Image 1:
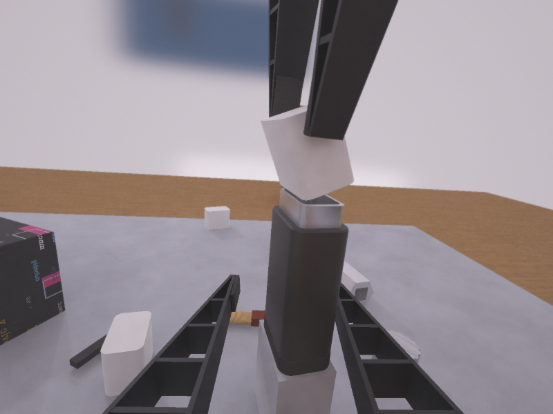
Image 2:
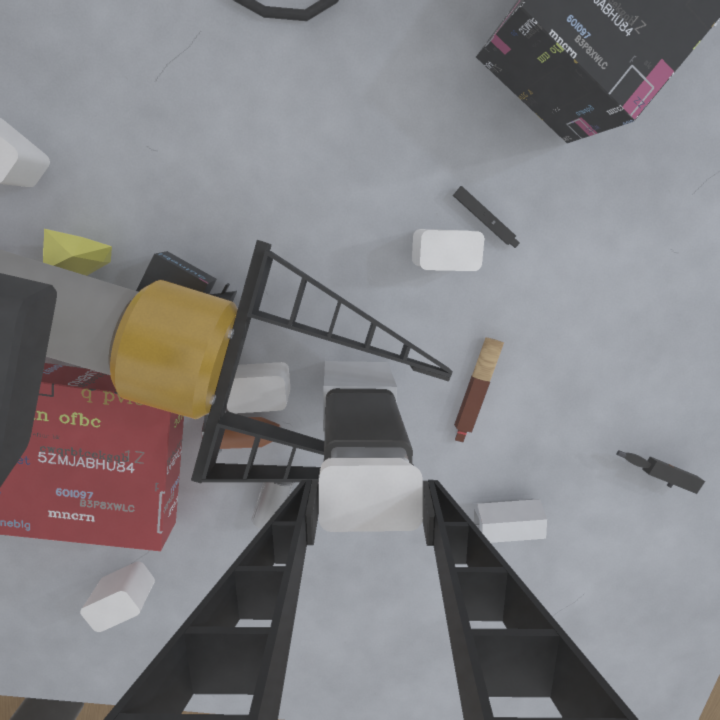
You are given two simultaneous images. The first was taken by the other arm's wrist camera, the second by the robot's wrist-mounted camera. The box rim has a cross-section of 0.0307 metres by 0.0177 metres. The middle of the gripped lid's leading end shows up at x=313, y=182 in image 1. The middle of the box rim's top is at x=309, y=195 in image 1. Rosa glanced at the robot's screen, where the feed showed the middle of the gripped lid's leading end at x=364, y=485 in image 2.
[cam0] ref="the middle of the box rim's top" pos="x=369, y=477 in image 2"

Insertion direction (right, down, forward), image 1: [-0.07, 0.96, 0.26]

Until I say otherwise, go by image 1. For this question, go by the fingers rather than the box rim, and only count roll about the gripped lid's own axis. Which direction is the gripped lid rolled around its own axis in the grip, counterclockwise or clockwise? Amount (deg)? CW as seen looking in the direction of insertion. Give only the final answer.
0°

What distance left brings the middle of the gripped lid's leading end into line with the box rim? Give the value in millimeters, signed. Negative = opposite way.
1
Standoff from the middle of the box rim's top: 6 mm
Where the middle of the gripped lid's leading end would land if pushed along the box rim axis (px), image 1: x=312, y=197
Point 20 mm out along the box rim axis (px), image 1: x=315, y=146

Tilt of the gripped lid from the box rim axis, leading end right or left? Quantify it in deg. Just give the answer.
20° right

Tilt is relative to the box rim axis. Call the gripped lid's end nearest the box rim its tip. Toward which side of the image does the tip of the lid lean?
Right

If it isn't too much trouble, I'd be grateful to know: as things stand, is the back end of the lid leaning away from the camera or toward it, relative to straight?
Toward

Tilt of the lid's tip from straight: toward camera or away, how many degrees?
Away, 9°

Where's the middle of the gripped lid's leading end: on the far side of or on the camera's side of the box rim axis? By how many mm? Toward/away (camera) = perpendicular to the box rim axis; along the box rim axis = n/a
2 mm to the camera's side

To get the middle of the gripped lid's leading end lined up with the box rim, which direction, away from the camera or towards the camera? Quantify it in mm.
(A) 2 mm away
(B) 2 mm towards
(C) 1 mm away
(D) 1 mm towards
A
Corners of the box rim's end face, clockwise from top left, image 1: x=279, y=187, x=315, y=188, x=347, y=205, x=302, y=205
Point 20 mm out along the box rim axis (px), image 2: x=373, y=505
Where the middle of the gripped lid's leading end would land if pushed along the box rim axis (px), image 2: x=363, y=477
